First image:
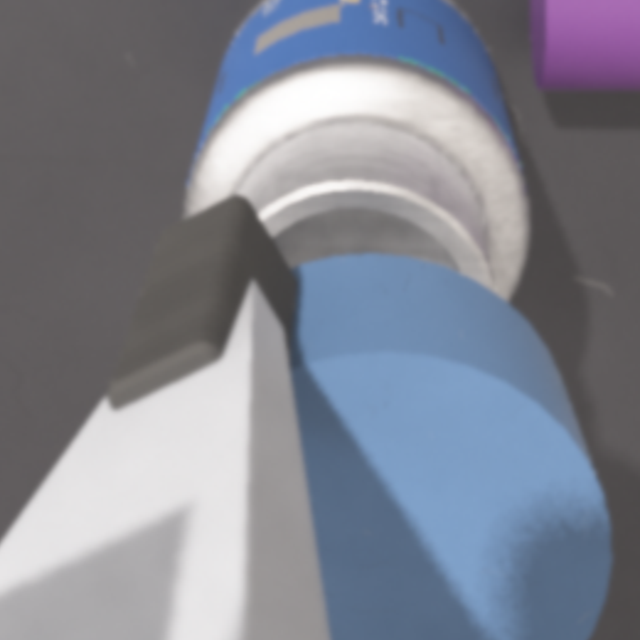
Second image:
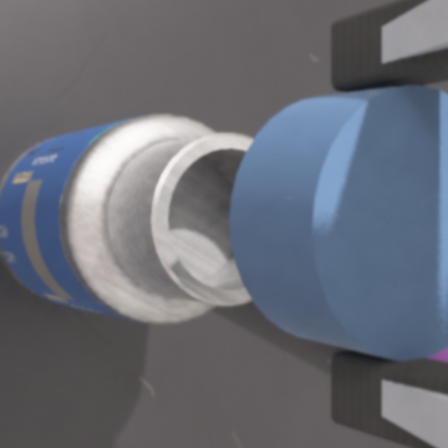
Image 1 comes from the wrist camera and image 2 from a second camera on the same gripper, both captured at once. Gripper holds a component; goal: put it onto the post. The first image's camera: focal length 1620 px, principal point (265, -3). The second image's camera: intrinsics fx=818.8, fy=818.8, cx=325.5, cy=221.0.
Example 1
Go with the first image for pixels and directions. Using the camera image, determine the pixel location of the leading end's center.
(366, 439)
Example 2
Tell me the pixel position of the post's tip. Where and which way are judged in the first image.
(354, 317)
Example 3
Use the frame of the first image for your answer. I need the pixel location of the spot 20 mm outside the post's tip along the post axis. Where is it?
(353, 413)
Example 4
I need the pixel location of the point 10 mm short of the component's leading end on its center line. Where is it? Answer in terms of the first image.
(373, 503)
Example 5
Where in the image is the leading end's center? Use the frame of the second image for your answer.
(331, 218)
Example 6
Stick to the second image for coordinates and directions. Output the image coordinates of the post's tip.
(232, 219)
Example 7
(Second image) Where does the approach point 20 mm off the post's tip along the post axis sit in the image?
(300, 218)
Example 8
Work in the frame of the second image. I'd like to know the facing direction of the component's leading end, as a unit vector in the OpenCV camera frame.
[-0.64, -0.04, 0.77]
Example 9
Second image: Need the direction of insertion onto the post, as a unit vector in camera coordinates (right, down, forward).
[-0.60, 0.00, 0.80]
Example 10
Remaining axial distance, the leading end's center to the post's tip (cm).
2.58 cm
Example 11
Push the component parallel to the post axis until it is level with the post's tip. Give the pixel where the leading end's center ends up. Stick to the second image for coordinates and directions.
(239, 219)
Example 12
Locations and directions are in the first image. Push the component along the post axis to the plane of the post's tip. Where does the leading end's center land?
(366, 311)
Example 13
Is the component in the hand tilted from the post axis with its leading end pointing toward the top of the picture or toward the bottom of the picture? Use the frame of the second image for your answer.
Up
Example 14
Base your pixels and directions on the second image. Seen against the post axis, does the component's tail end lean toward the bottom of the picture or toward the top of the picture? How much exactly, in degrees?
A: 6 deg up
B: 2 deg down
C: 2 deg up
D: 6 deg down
B
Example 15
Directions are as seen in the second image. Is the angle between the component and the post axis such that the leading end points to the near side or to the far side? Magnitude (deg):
2 deg to the near side
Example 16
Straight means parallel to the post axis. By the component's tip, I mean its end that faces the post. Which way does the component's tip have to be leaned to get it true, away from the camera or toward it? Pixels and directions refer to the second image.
Away
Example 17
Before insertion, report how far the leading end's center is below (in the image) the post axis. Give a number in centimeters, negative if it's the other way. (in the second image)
0.00
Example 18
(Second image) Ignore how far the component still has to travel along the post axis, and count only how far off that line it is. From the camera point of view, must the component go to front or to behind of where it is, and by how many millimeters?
To front, 1.4 mm
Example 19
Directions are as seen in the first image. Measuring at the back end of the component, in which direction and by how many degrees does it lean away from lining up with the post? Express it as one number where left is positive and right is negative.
-3°
